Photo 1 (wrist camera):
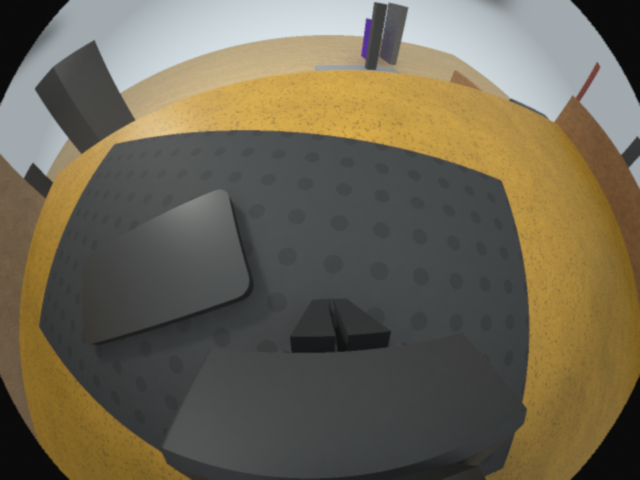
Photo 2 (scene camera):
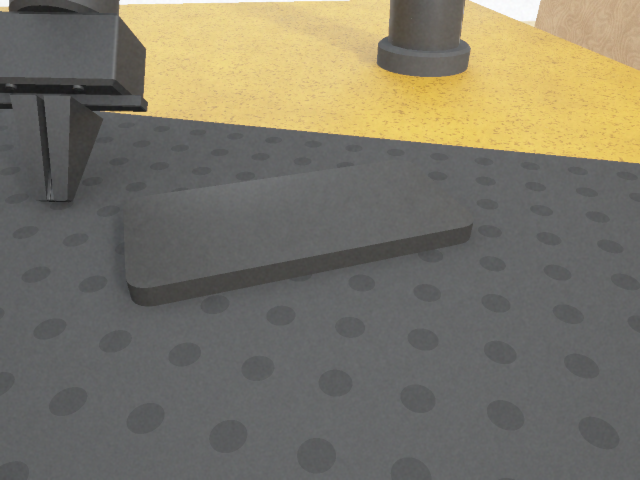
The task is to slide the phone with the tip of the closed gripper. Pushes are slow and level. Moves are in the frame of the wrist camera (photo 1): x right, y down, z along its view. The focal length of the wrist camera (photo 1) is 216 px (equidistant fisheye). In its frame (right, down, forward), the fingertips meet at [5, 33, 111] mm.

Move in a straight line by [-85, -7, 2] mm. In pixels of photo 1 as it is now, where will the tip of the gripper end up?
[188, 282]

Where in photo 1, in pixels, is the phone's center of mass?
[141, 275]

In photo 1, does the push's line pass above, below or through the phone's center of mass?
Through it

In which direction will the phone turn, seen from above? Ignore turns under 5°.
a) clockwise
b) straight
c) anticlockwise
b

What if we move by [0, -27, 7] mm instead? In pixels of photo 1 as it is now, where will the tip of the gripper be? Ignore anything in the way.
[328, 251]

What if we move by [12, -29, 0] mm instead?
[352, 247]
